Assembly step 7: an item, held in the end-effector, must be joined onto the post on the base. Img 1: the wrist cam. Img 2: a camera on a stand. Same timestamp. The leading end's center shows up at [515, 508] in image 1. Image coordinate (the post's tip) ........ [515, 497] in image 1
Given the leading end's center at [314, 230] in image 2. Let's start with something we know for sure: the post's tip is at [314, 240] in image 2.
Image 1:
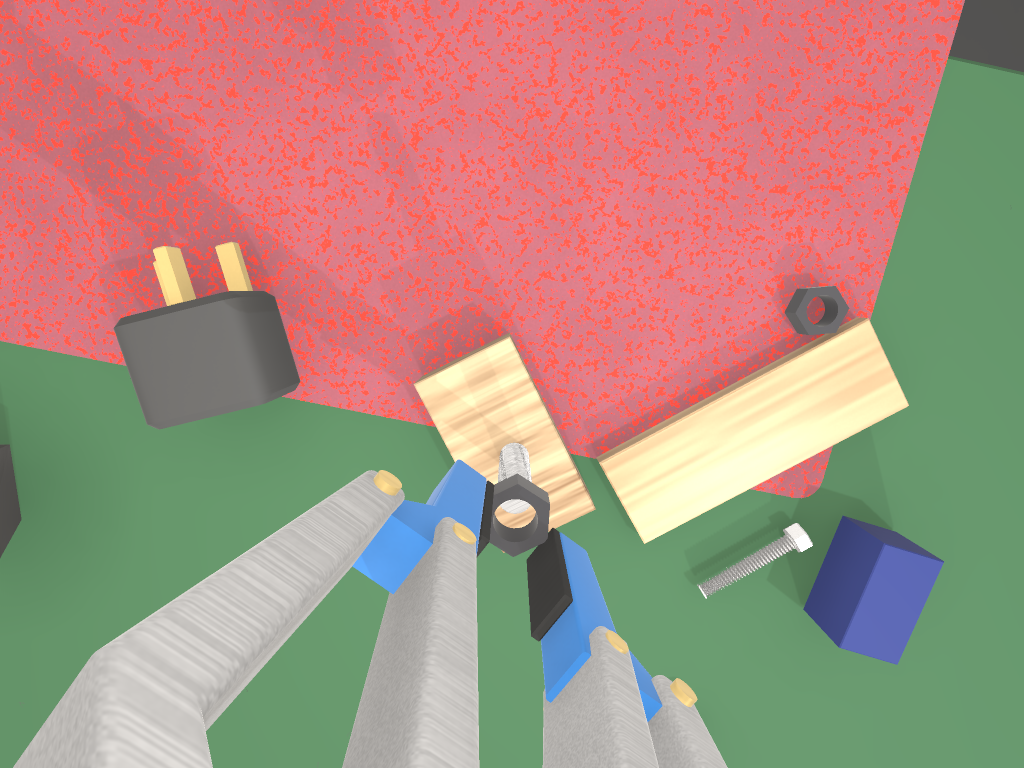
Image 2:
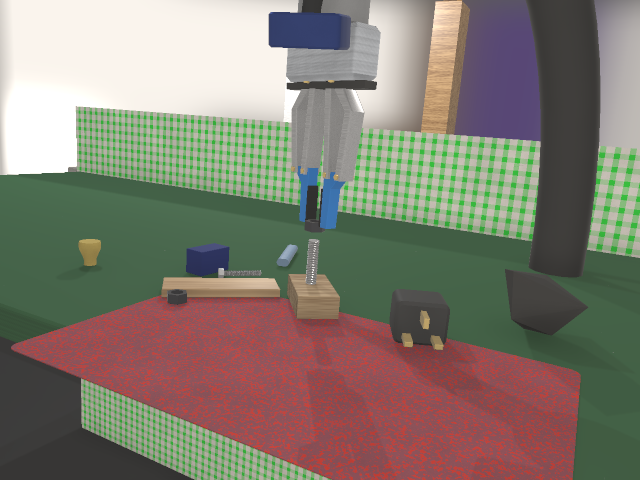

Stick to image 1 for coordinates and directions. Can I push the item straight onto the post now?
Yes. It's lined up and straight, so slide it straight on.
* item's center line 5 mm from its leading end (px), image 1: [515, 515]
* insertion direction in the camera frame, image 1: [0.00, -0.15, 0.99]
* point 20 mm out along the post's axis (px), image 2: [315, 217]
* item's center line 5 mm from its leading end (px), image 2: [315, 225]
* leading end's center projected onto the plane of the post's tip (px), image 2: [314, 240]
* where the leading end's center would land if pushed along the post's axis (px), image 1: [514, 496]
